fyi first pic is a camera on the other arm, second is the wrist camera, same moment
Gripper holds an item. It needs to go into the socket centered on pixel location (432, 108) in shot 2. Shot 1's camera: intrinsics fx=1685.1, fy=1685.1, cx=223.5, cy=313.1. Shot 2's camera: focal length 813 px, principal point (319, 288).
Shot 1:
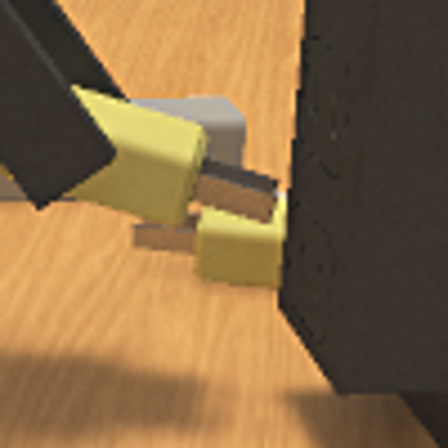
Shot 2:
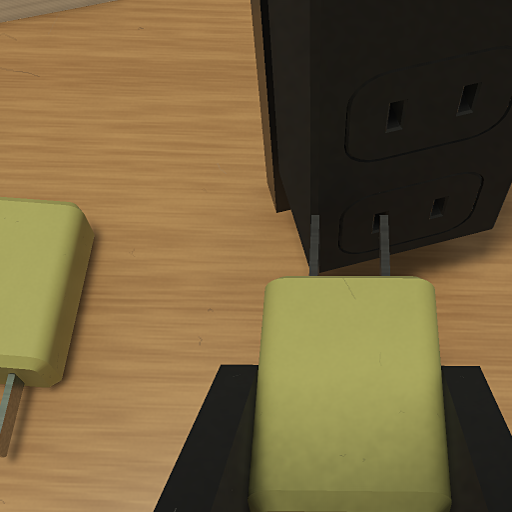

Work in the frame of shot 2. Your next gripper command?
Tilt the item's rear end 12.9° to the right and 17.3° further from the camera, pivoting on its tip. Move the item 21 mm to the right and 20 mm nearer to the camera. Then guide it straight in.
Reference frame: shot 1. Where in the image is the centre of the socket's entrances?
(324, 107)
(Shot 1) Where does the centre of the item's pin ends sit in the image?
(274, 202)
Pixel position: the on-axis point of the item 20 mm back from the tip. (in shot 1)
(183, 174)
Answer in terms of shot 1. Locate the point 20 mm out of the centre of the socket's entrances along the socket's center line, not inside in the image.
(227, 107)
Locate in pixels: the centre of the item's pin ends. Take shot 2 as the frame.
(349, 225)
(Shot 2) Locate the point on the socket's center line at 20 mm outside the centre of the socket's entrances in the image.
(475, 209)
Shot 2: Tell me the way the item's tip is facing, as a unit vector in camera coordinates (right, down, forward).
[0.02, -0.79, 0.61]
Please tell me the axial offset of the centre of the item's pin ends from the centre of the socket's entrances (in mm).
4 mm
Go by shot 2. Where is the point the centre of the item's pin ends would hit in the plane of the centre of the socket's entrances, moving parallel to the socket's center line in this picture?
(343, 206)
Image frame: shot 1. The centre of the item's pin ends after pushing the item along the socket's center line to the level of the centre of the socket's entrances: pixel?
(293, 201)
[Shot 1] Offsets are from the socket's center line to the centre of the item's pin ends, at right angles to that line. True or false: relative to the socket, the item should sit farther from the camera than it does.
False
